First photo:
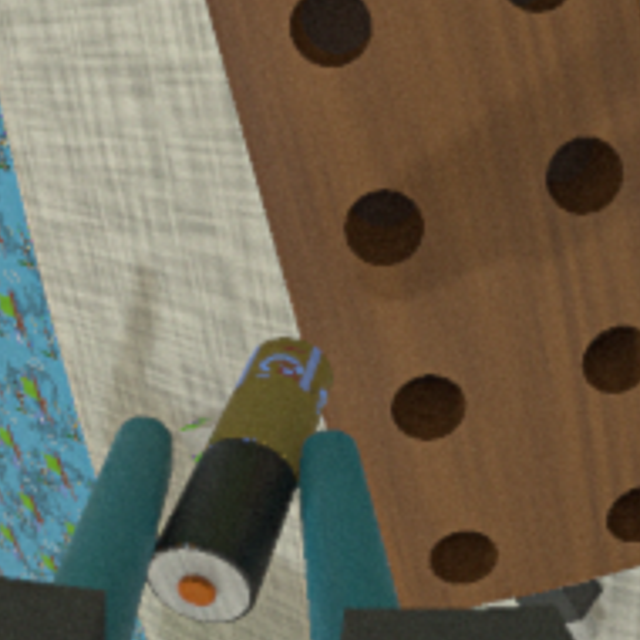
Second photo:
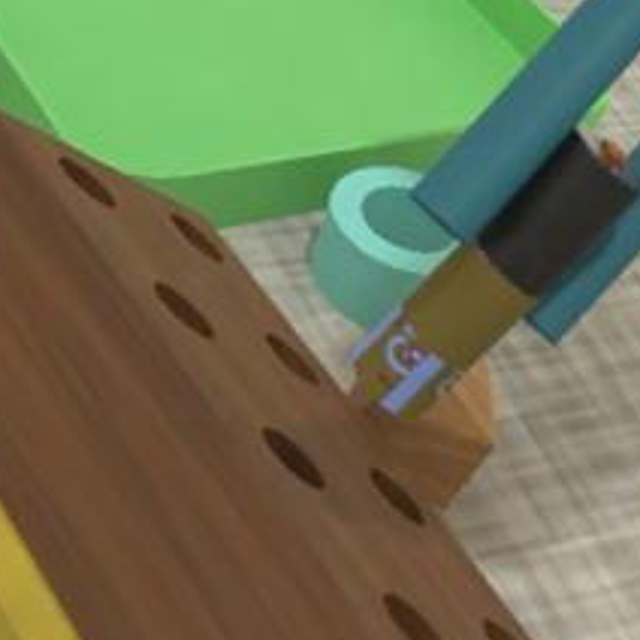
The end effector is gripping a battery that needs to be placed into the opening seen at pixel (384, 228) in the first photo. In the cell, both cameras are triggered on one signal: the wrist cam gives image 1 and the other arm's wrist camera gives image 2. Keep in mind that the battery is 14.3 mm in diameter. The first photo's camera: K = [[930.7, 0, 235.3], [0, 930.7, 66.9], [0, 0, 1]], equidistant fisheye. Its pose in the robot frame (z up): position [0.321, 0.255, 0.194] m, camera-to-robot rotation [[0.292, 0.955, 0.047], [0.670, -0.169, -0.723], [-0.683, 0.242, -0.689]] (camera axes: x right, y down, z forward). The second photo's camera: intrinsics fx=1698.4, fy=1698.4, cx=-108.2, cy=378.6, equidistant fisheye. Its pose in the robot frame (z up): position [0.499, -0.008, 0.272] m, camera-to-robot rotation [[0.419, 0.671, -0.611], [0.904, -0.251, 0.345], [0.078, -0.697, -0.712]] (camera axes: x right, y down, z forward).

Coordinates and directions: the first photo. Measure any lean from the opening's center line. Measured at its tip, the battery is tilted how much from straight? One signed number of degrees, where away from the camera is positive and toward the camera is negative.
-9.0°

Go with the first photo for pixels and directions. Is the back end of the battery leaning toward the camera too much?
No

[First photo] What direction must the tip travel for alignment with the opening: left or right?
Right

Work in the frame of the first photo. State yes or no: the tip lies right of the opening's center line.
No

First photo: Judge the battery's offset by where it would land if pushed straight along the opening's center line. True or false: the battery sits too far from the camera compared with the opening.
True

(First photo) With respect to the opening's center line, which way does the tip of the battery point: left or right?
Right

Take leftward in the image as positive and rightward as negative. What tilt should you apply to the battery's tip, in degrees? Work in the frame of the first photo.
6.3°
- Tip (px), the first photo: x=290, y=372
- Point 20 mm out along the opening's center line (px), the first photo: x=384, y=263
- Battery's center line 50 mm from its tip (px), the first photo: x=198, y=586
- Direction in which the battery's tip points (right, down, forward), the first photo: [0.27, -0.25, 0.93]
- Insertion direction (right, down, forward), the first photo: [0.15, -0.11, 0.98]
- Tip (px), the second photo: x=385, y=386
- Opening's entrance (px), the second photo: x=293, y=458
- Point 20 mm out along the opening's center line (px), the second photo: x=374, y=375
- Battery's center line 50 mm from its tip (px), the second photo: x=610, y=156
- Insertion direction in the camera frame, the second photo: [-0.60, 0.70, 0.38]
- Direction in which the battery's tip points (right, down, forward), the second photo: [-0.52, 0.65, 0.55]
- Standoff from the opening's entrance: 25 mm
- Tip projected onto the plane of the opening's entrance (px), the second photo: x=276, y=496
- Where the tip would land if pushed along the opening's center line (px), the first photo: x=303, y=317
